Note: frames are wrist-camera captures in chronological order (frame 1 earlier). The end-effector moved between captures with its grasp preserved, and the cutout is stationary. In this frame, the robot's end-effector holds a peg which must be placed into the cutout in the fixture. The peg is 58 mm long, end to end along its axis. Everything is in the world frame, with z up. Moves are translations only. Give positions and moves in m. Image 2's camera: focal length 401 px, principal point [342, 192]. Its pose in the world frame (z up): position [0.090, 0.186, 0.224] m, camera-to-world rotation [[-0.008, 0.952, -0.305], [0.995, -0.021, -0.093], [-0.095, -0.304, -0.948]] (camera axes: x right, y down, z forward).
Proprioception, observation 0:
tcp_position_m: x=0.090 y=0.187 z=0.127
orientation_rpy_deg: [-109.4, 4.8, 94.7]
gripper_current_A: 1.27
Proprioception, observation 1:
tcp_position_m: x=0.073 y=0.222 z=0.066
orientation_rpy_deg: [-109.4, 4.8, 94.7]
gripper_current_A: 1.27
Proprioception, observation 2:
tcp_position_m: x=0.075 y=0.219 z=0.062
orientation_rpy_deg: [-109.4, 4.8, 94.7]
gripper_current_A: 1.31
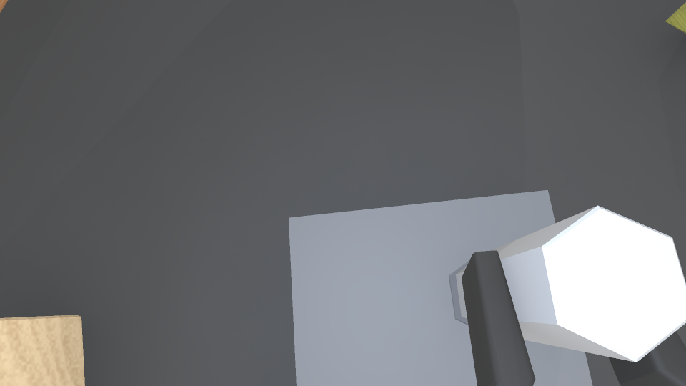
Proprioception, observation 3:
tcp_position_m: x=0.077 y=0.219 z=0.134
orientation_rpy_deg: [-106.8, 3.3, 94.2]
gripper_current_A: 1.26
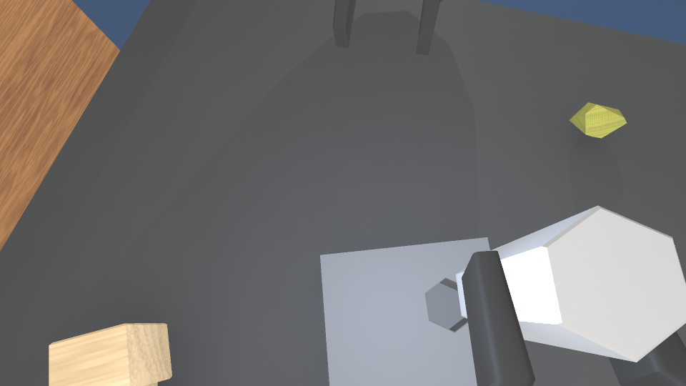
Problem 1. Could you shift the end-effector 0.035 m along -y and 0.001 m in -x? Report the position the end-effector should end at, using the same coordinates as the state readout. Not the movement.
x=0.076 y=0.184 z=0.134
